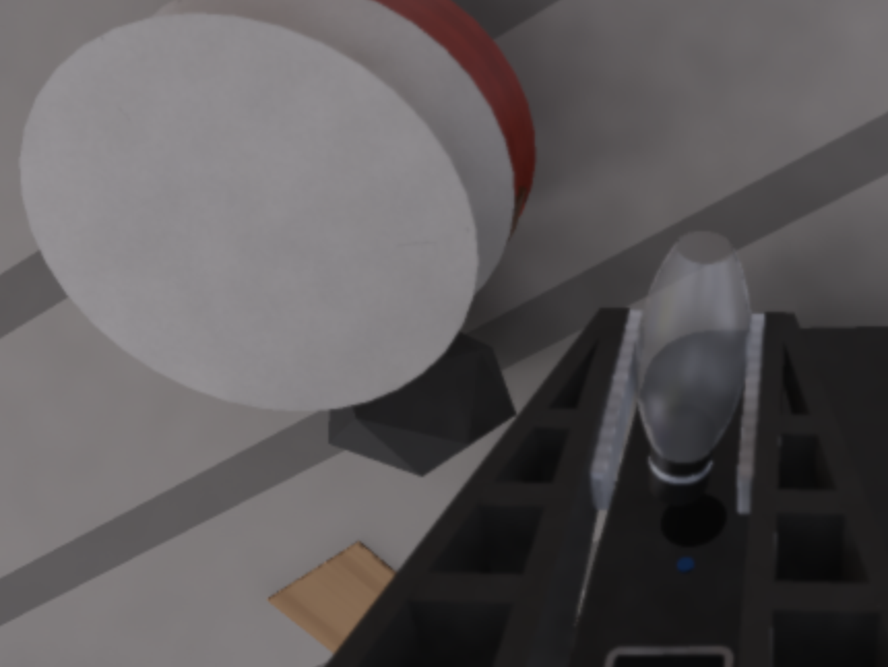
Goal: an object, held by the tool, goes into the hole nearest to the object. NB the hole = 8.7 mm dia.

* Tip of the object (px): x=677, y=482
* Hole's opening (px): x=693, y=519
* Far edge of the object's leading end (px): x=675, y=458
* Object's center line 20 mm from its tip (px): x=692, y=356
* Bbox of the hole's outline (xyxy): [660, 493, 727, 547]
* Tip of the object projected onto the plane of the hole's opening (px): x=682, y=519
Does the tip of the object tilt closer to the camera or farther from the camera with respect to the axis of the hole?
Farther
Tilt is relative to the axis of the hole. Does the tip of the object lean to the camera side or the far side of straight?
It leans to the far side, by 3.1°.
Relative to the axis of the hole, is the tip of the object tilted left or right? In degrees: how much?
10.6° left
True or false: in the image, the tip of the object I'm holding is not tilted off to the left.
False
